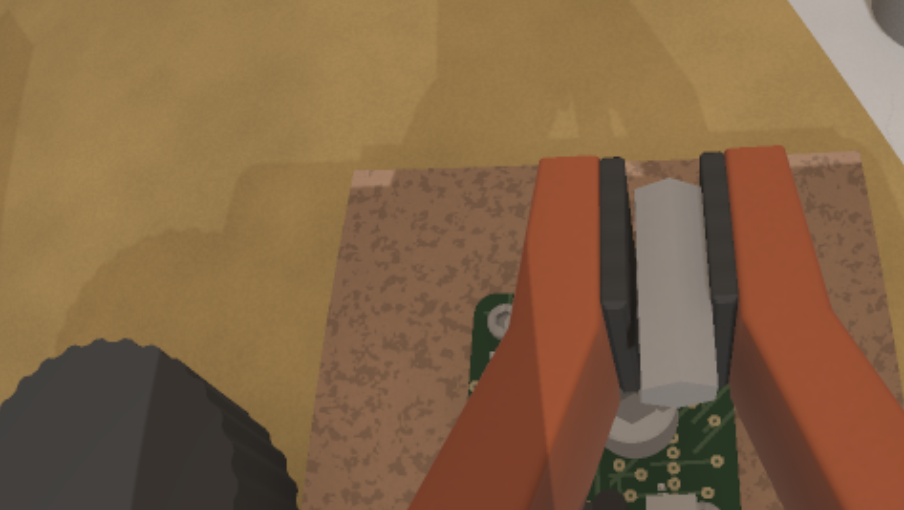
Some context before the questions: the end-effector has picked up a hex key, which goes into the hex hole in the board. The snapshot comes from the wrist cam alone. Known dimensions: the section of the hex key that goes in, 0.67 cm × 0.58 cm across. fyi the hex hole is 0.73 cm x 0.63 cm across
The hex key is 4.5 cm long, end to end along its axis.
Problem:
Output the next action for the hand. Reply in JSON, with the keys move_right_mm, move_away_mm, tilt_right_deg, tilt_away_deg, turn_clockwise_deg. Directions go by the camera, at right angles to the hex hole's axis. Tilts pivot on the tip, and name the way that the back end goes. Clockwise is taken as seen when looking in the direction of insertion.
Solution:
{"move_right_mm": -4.0, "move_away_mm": 1.4, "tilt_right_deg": -3, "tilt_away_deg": 1, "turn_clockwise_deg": 1}
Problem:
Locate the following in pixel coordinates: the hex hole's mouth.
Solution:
(631, 399)
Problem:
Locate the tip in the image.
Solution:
(661, 388)
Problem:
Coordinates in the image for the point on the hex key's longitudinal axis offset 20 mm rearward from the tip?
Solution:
(664, 330)
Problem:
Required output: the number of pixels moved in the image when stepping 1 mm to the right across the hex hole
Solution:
7.3
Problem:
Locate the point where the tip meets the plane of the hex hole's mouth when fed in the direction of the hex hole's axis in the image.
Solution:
(662, 404)
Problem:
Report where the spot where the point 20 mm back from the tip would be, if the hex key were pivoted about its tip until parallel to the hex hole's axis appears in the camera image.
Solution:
(655, 329)
